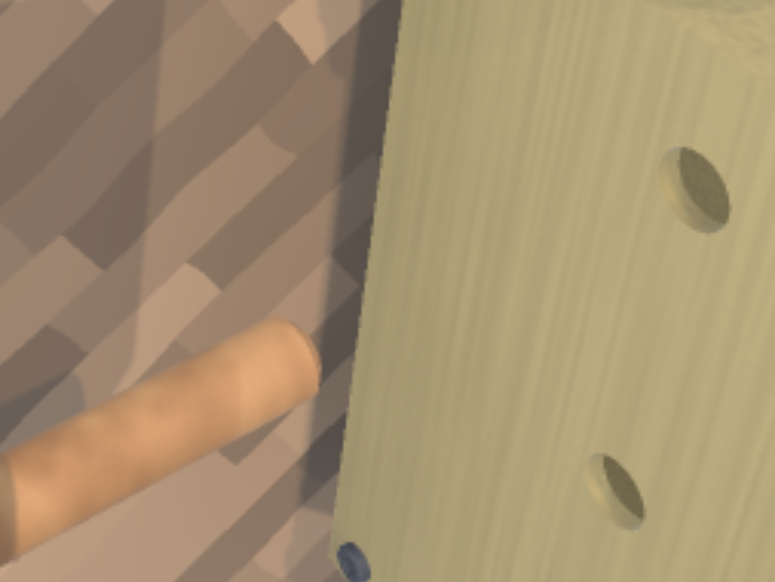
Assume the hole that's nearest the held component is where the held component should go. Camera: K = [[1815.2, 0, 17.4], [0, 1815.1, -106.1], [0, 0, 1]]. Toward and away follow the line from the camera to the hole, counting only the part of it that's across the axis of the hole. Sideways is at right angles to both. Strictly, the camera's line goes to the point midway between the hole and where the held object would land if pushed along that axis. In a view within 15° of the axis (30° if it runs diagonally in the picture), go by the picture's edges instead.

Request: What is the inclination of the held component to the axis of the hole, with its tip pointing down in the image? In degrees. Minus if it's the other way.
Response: -3
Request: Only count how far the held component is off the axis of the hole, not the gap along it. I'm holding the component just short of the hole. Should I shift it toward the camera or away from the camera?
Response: I should shift it toward the camera.
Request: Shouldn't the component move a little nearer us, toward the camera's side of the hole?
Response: Yes
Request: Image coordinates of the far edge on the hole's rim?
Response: (667, 202)
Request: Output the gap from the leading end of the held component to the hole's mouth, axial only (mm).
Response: 41 mm
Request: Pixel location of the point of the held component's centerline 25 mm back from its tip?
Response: (34, 491)
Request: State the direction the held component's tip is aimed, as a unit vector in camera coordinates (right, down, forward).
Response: [0.86, -0.31, 0.41]
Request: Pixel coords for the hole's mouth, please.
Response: (693, 190)
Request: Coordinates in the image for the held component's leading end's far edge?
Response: (290, 356)
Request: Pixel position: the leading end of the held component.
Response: (302, 351)
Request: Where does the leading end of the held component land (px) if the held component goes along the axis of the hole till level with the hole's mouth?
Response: (674, 179)
